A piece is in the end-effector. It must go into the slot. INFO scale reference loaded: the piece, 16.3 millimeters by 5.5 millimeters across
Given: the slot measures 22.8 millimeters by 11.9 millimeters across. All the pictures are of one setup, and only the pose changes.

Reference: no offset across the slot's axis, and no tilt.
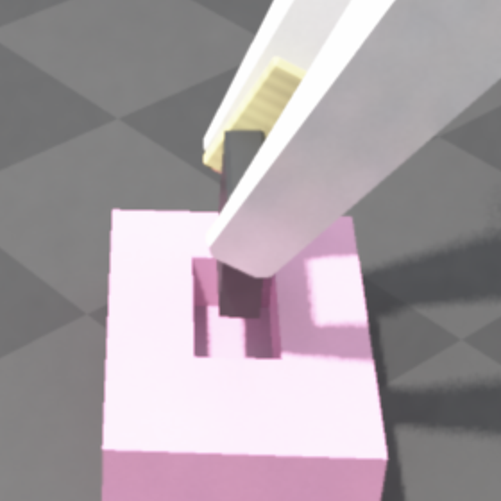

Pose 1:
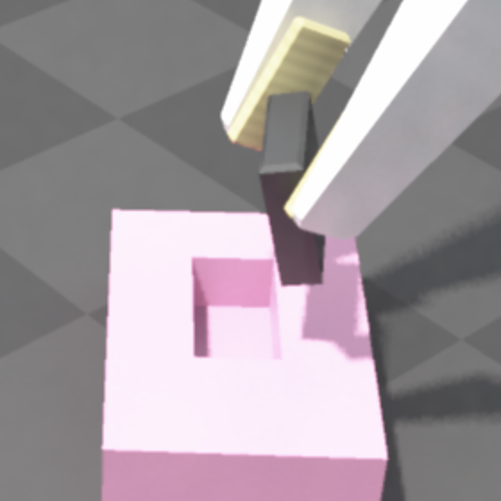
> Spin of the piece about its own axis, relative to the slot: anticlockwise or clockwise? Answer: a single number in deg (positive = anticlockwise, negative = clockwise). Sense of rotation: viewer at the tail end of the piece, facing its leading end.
-7
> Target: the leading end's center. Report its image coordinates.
[305, 248]
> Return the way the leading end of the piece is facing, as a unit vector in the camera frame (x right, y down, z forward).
[0.24, 0.72, 0.65]
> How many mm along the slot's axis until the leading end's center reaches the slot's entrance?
11 mm

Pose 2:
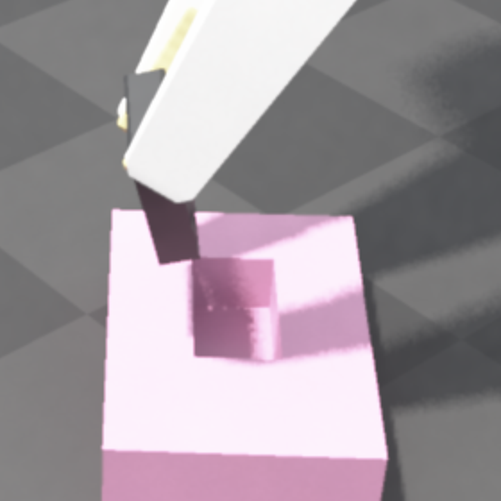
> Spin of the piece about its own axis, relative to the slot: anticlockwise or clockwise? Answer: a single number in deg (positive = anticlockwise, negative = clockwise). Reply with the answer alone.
2
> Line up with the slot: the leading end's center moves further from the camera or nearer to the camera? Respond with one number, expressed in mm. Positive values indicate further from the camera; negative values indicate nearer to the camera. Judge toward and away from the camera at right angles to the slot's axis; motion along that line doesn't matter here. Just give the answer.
1
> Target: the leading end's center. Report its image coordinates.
[177, 223]
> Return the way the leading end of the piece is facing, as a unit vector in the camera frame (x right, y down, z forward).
[0.25, 0.66, 0.71]
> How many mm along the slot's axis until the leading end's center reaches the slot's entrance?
15 mm

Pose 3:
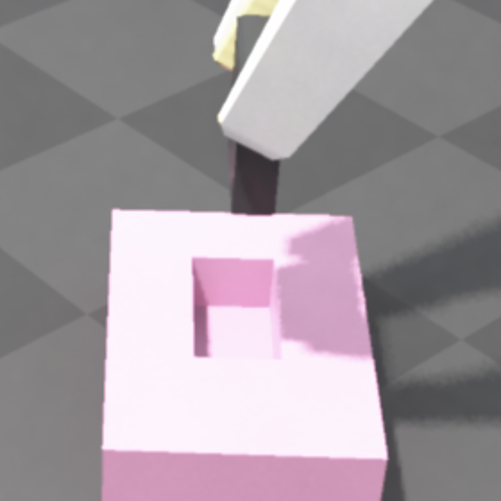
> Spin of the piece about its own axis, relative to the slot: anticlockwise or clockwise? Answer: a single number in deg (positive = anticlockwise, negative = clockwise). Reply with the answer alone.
0
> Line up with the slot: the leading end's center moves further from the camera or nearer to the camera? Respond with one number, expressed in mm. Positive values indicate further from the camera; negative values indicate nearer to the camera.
3
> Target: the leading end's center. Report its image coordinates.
[250, 183]
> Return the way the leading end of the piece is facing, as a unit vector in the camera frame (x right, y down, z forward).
[0.01, 0.78, 0.62]
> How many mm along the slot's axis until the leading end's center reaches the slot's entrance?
23 mm

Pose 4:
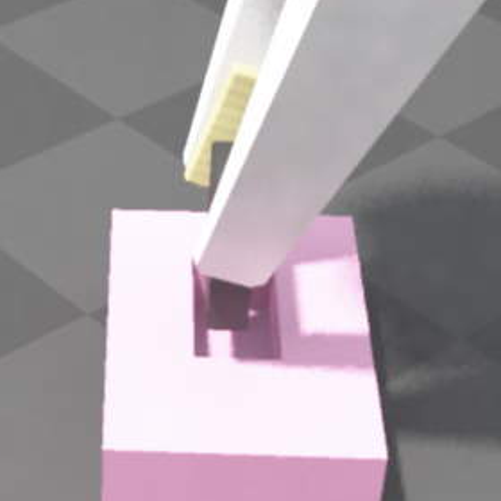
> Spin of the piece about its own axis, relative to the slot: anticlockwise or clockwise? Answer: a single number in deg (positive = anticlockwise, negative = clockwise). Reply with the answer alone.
0
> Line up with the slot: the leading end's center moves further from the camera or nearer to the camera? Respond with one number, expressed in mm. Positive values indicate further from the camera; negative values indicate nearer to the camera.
2
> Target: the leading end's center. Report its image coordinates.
[225, 296]
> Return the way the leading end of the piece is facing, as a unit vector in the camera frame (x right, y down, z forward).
[0.02, 0.78, 0.63]
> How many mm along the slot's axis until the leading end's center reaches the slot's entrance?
3 mm

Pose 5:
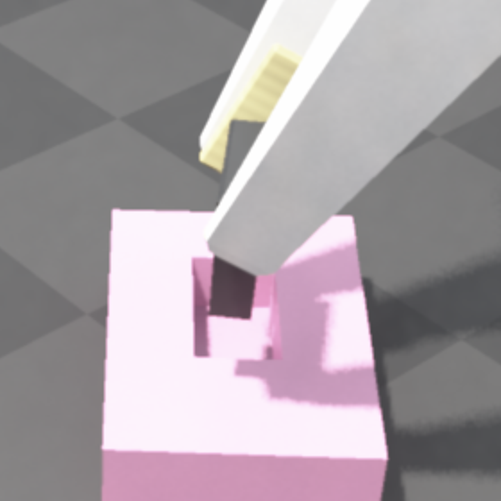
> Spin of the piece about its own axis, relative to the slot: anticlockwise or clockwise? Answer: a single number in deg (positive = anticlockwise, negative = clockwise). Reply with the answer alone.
-7
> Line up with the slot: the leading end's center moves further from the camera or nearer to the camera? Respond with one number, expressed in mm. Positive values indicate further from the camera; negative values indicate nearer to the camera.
9
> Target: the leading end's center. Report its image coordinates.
[235, 279]
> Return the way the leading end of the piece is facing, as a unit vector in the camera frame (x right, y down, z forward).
[0.02, 0.71, 0.70]
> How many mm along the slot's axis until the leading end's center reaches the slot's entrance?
12 mm

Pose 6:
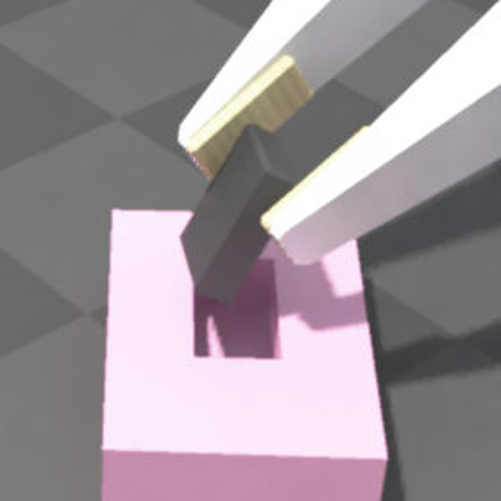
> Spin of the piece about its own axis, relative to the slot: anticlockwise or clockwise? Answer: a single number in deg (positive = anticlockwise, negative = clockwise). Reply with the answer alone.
4
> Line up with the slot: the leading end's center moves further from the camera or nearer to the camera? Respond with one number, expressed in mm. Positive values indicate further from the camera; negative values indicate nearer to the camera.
-2
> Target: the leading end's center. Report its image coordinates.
[201, 273]
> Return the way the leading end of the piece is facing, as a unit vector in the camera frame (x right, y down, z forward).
[-0.44, 0.79, 0.42]
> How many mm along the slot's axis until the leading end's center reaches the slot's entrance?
4 mm

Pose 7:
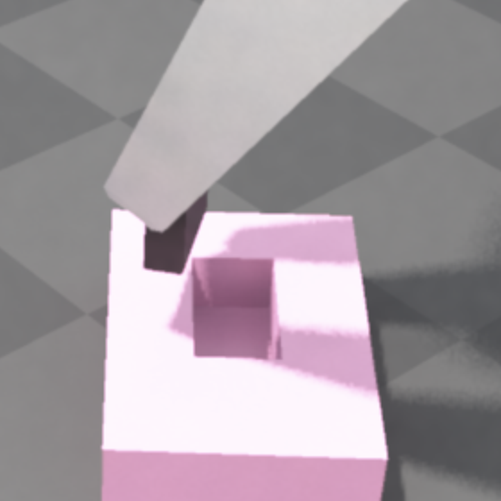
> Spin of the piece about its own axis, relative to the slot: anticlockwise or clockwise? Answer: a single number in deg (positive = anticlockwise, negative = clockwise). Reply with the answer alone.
-12
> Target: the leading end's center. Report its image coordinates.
[175, 243]
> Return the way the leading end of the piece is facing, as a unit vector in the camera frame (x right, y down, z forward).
[0.01, 0.81, 0.59]
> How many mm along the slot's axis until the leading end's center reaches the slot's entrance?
11 mm
